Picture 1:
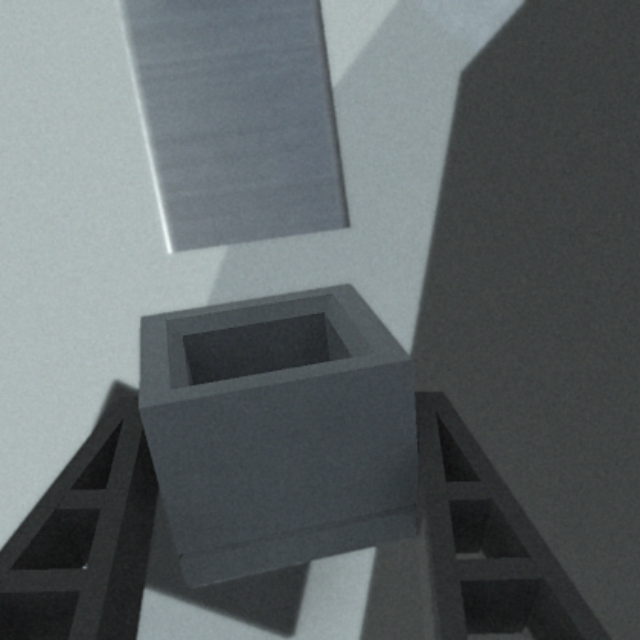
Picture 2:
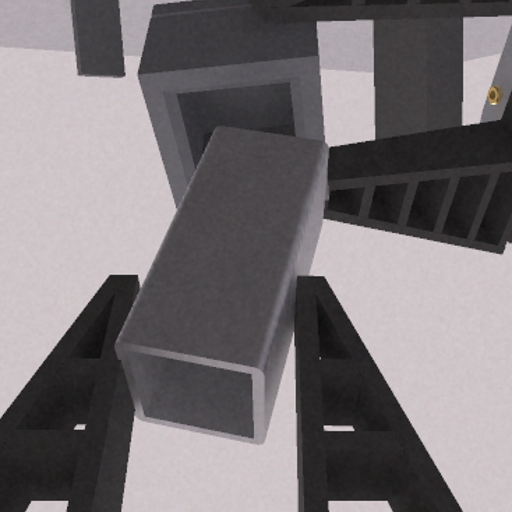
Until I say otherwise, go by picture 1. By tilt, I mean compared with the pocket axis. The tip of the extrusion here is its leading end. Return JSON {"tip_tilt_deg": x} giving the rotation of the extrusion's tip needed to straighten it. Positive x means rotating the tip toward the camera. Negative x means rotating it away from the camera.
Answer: {"tip_tilt_deg": -13}
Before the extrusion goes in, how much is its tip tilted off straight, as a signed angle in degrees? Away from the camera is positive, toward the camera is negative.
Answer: -13°
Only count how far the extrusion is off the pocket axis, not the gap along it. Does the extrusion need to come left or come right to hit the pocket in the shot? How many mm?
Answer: Left, 1.9 mm
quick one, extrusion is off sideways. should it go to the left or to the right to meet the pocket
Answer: to the left
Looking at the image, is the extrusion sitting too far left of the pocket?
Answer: No
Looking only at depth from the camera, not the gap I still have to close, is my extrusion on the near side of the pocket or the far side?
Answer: It's on the near side.
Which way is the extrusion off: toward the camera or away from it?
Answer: Toward the camera, 5.9 mm.
